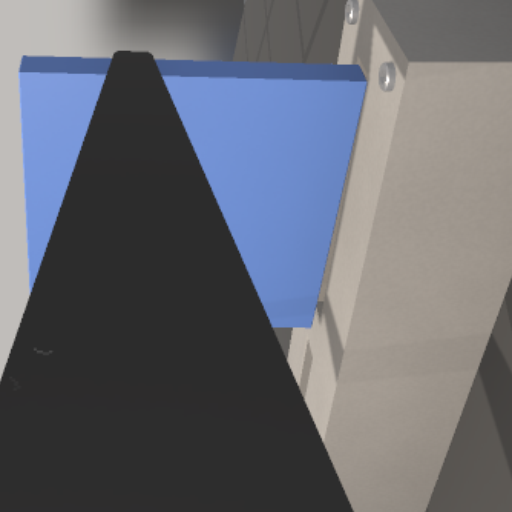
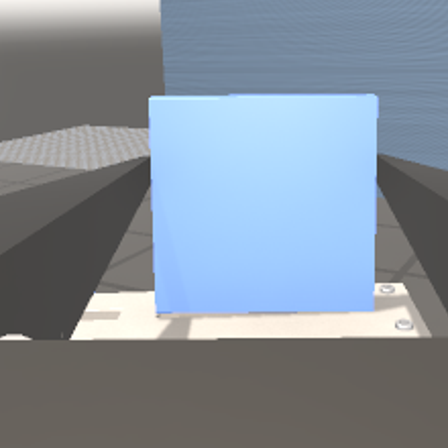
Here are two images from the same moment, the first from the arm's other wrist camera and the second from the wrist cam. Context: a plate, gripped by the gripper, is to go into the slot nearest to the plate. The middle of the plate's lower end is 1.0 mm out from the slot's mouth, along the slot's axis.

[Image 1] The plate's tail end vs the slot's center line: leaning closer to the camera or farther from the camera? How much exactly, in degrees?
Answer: Closer, 1 deg
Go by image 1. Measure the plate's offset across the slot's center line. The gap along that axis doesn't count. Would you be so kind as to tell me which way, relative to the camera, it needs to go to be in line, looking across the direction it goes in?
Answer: Away from the camera
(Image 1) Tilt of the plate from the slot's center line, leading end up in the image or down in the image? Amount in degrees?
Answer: Down, 1 deg
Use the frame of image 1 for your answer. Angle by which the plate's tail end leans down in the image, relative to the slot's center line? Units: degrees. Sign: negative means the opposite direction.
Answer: -1
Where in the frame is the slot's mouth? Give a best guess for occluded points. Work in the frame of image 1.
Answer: [336, 202]
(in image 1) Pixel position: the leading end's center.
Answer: [333, 208]
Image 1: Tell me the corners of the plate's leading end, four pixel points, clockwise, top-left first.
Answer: [359, 64], [368, 81], [311, 328], [306, 307]
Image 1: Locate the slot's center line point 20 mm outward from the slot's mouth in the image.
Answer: [229, 202]
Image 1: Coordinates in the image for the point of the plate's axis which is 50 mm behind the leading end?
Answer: [63, 202]
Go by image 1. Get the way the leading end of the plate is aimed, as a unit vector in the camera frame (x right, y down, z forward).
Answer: [1.00, 0.03, 0.02]
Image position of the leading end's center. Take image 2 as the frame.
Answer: [264, 308]
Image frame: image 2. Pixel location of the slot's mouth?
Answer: [264, 308]
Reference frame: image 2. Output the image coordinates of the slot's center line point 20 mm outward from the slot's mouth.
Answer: [262, 236]
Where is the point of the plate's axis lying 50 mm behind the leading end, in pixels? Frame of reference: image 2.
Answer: [263, 121]
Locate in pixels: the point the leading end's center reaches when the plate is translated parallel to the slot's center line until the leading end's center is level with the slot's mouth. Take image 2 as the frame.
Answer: [264, 311]
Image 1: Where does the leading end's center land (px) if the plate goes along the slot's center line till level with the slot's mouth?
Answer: [338, 208]
